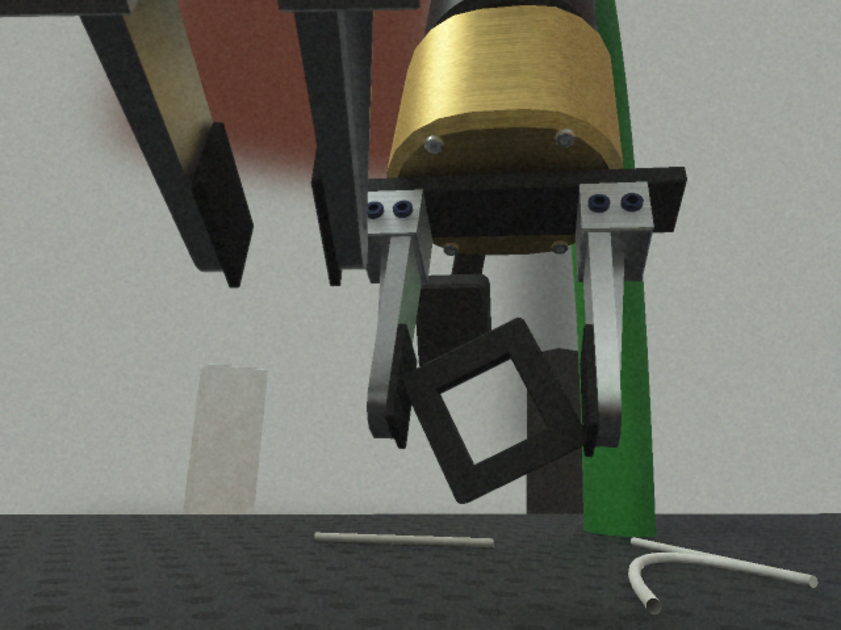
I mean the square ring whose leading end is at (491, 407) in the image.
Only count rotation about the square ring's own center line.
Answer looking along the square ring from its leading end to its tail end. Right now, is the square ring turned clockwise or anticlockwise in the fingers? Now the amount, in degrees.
28° anticlockwise

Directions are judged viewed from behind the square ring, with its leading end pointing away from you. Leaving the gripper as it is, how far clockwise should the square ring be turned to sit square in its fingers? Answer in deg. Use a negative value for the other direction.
-28

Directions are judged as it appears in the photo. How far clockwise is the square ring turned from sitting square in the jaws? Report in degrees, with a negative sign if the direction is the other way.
-28

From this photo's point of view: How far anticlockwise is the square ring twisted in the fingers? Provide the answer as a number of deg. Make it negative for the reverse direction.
28
